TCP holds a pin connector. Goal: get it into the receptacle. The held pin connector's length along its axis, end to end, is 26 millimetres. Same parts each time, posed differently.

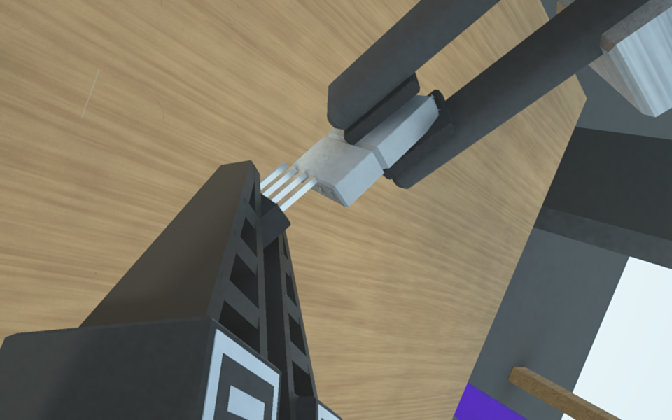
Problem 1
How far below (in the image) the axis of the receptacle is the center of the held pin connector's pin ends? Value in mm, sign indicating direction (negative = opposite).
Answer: -4
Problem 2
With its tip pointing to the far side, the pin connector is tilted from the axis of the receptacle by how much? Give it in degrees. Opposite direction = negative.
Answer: 1
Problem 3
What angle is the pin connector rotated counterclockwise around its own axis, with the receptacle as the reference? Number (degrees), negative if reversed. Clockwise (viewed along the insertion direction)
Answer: -1
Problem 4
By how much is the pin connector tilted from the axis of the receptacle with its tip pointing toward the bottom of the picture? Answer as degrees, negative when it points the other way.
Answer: 2
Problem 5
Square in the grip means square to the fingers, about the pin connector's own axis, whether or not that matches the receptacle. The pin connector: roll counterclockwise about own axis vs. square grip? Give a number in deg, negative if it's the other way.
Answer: 20
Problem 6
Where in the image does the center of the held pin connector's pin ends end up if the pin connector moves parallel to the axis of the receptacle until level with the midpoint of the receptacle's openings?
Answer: x=300, y=170
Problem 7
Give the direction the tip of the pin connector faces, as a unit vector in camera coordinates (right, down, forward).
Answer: [0.72, -0.65, 0.24]

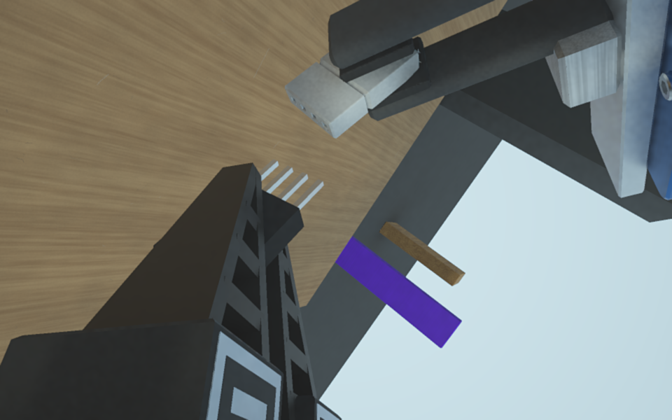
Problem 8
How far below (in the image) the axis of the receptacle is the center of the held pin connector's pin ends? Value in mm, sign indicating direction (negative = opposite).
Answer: 7
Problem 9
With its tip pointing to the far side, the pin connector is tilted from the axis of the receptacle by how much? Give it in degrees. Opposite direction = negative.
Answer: 20
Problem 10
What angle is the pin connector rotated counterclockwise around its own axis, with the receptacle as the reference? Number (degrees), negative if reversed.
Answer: 4
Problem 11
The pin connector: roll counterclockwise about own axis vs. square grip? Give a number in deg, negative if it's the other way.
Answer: -1
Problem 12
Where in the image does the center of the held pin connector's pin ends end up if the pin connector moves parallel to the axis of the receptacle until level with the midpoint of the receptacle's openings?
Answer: x=342, y=135
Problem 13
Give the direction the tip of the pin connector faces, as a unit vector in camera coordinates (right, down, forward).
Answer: [0.59, -0.65, 0.48]

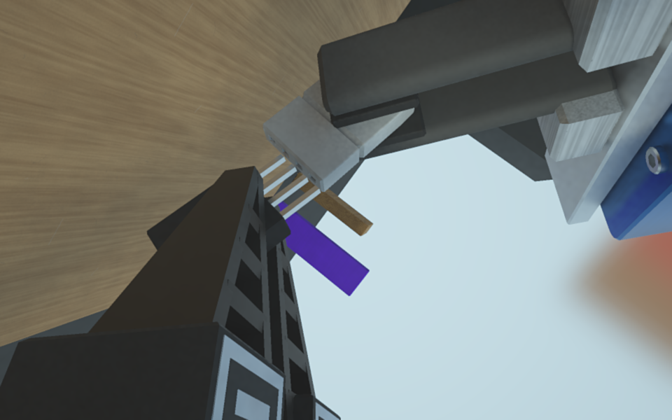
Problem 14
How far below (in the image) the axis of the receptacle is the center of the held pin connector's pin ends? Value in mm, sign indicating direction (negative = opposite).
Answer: 3
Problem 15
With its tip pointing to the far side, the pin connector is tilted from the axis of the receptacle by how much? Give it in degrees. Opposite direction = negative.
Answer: -1
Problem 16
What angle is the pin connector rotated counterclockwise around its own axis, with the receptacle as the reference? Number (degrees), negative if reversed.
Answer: 17
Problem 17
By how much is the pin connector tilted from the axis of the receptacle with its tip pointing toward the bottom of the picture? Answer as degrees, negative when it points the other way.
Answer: 4
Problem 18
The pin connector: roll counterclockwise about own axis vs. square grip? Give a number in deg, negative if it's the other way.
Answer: 0
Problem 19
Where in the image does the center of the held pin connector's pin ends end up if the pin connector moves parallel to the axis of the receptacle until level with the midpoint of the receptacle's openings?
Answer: x=302, y=170
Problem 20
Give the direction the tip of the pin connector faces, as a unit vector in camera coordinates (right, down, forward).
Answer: [0.77, -0.60, 0.23]

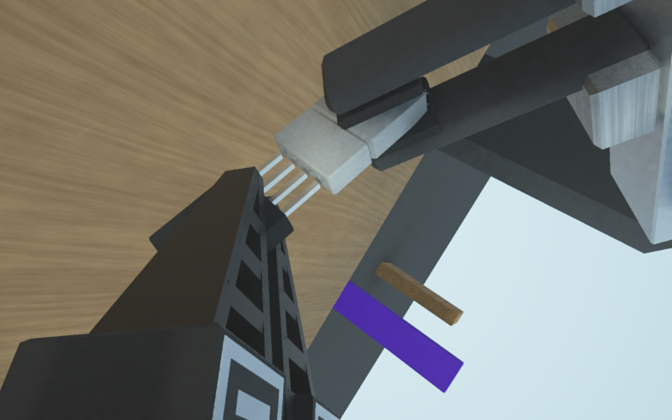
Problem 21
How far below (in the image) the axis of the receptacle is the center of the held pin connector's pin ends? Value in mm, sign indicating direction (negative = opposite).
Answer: 0
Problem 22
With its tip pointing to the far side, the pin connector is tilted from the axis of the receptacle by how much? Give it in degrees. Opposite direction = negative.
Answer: 0
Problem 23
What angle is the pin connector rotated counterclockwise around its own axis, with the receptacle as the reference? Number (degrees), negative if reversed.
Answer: 0
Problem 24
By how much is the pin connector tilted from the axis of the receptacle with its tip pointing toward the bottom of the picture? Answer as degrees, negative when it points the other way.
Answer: 0
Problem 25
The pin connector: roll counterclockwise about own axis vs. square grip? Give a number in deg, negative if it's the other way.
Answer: 0
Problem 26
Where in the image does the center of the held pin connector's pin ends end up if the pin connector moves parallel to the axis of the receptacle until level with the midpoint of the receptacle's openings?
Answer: x=302, y=165
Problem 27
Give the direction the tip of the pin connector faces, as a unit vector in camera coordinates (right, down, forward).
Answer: [0.72, -0.65, 0.24]

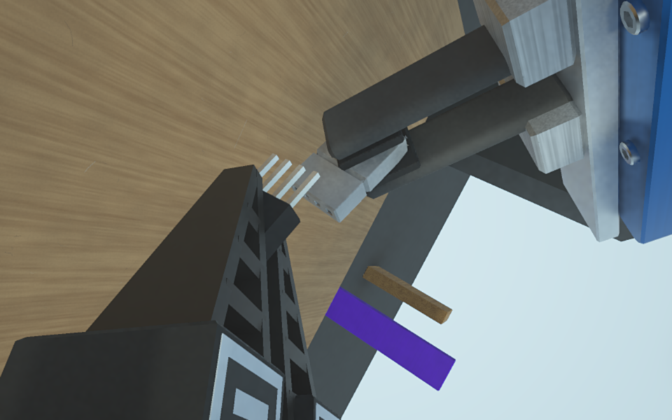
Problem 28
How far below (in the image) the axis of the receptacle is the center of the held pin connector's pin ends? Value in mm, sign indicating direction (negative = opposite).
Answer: -7
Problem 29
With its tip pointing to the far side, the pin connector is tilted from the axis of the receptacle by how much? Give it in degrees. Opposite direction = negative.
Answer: 3
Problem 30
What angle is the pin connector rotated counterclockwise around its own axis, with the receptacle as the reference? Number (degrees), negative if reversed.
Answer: 7
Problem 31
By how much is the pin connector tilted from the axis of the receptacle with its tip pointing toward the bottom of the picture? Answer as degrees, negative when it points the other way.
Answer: -4
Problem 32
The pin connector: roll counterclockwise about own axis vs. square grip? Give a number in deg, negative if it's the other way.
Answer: 7
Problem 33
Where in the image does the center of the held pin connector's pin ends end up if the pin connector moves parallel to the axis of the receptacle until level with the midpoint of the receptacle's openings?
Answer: x=304, y=155
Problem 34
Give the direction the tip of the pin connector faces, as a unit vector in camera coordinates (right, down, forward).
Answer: [0.61, -0.73, 0.31]

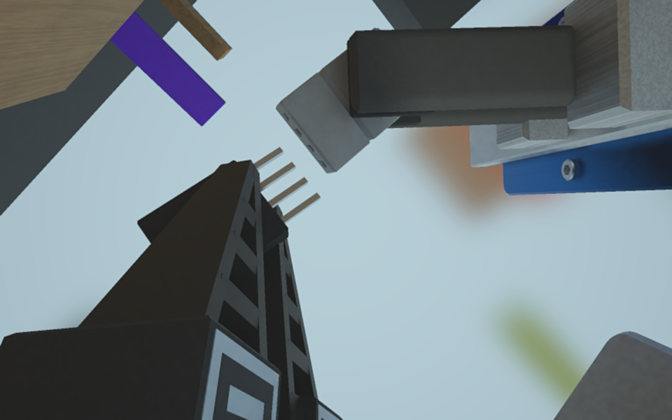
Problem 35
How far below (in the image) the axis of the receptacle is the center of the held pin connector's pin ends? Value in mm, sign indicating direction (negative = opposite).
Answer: 4
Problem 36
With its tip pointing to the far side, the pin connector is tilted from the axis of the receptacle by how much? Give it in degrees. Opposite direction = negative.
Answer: 1
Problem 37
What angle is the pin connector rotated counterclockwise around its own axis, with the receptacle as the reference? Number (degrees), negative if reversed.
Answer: 23
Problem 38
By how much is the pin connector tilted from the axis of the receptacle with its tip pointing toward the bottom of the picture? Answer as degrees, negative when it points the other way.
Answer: 6
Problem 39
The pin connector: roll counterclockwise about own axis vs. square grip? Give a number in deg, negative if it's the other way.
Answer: -23
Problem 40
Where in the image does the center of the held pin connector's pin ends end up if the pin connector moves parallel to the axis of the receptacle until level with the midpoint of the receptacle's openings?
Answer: x=320, y=155
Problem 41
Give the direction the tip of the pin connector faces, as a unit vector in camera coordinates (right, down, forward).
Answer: [0.78, -0.57, 0.27]

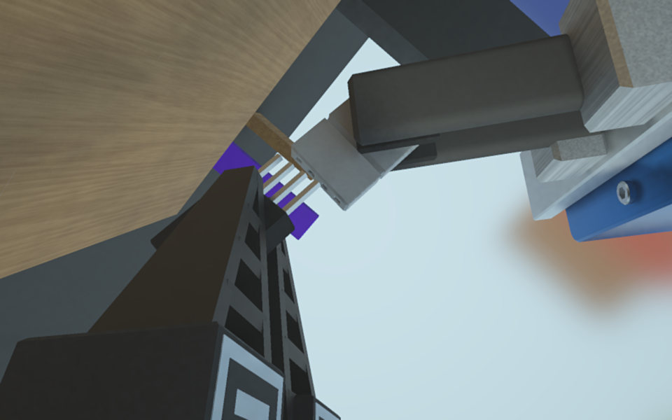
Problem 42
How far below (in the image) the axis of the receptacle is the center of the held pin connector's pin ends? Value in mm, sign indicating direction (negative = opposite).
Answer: -4
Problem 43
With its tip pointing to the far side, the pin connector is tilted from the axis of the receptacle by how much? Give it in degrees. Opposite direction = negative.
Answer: 2
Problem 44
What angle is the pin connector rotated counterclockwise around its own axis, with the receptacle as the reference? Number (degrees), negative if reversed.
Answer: 30
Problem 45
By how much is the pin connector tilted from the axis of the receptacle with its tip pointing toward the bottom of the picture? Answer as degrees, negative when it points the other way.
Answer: -1
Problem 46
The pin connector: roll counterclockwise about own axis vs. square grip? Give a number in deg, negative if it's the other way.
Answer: 3
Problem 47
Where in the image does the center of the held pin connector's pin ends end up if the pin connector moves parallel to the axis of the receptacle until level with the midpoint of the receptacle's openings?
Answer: x=310, y=159
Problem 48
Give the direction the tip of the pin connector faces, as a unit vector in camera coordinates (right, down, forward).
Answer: [0.71, -0.66, 0.26]

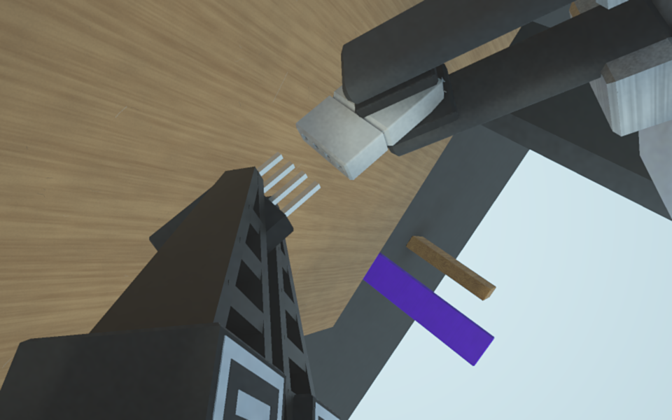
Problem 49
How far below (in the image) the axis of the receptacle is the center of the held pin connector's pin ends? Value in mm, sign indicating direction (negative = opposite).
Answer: 0
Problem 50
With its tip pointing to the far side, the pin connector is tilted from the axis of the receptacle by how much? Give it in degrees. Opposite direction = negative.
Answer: 6
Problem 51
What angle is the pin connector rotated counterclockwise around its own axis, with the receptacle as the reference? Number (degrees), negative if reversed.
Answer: 0
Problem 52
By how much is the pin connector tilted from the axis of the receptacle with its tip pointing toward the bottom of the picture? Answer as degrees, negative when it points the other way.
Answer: 0
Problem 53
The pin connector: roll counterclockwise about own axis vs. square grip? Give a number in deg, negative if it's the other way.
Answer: 0
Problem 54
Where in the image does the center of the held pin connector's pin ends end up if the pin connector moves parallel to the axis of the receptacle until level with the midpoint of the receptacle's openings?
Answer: x=323, y=147
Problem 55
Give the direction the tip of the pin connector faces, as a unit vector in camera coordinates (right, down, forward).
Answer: [0.72, -0.65, 0.24]
